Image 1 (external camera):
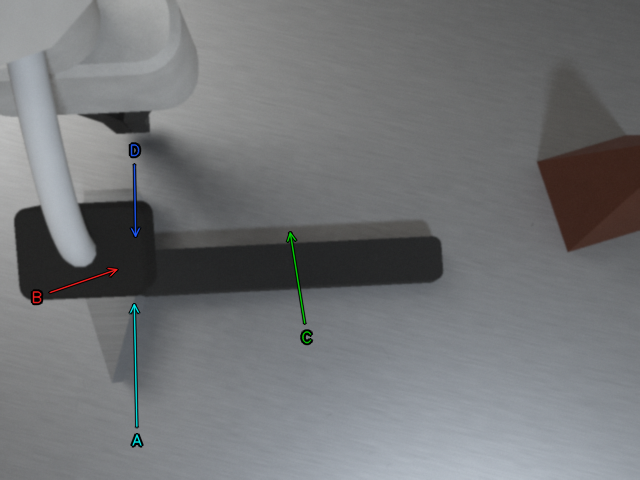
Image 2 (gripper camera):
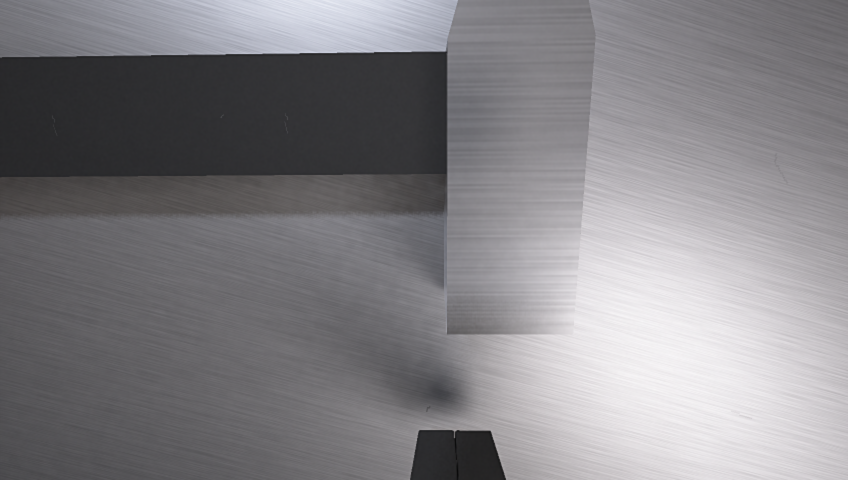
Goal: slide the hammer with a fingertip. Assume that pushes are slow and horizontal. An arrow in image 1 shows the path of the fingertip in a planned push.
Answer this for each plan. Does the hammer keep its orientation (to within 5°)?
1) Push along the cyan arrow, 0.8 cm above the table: No
